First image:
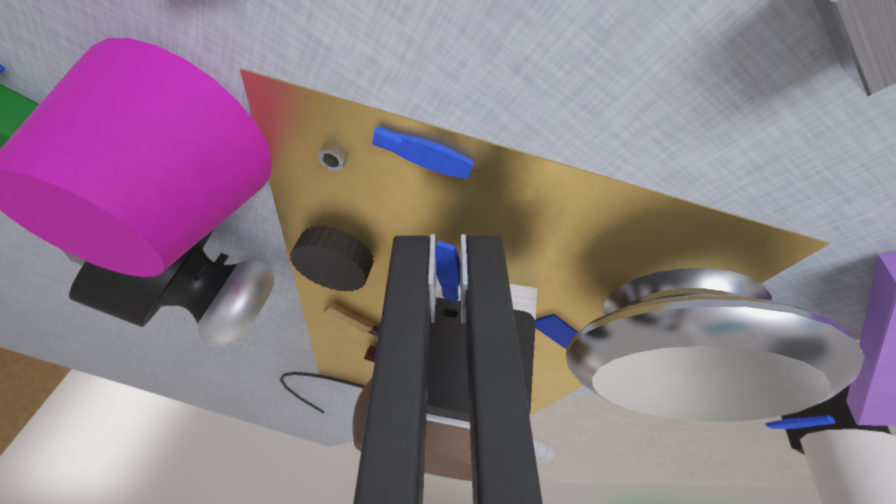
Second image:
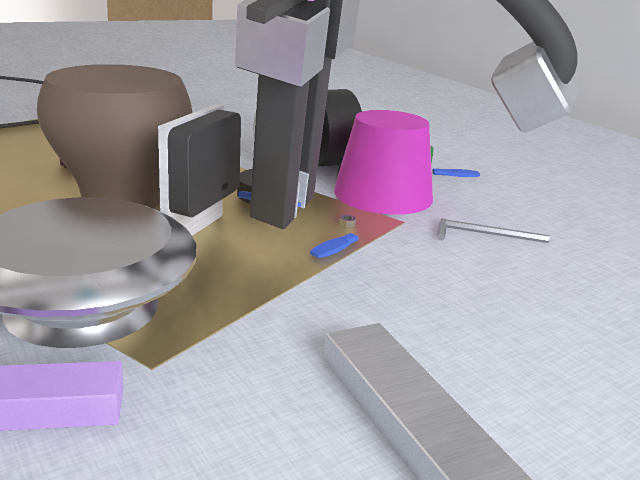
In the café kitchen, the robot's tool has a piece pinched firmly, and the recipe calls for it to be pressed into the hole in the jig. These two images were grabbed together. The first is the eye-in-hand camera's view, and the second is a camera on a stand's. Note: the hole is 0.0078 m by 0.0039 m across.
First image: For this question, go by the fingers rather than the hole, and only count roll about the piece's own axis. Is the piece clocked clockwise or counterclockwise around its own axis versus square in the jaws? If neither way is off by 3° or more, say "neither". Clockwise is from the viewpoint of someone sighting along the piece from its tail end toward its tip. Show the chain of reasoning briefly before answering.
Across its tip, its midline runs from (442, 293) to (458, 299)
Square in the fingers, that would run from (441, 296) to (459, 296)
So it's rolled about 25° clockwise
=> Clockwise

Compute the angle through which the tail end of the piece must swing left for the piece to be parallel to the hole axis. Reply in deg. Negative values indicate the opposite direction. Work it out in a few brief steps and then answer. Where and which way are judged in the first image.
Tip at (450, 296)
30 mm back along its center line: (446, 256)
If it were straight, that would be at (449, 254)
The difference has a component of 2.4 px left
At about 2.7 px/mm, that's 2.4 / 2.7 = 0.9 mm
Its tail end leans asin(0.9 / 30) = 2° that way, so its tip points right
=> -2

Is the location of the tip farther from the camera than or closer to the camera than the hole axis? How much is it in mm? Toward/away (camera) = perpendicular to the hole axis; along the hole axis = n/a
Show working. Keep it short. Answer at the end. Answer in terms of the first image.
The first image: tip at (450, 296), hole at (449, 312)
The second image: tip at (241, 194), hole at (224, 186)
Let g be the gap along the axis, d the offset away from the first image's camera, and s the offset to the right in the first image
s ≈ 0.6 mm
In the first image it looks 7.0 mm out along the axis: 0.48 g + 0.88 d = 7.0
In the second image it looks 10.0 mm out along the axis: 0.89 g + 0.28 d - 0.37 s = 10.0
Solving: g = 10.8 mm, d = 2.0 mm
=> 2.0 mm farther
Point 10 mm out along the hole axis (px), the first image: (449, 301)
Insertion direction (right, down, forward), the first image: [0.02, 0.61, 0.79]
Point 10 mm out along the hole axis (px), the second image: (239, 190)
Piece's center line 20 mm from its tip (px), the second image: (272, 200)
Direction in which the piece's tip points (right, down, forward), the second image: [-0.93, -0.19, 0.32]
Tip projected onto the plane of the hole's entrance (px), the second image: (224, 190)
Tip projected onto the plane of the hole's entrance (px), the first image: (451, 308)
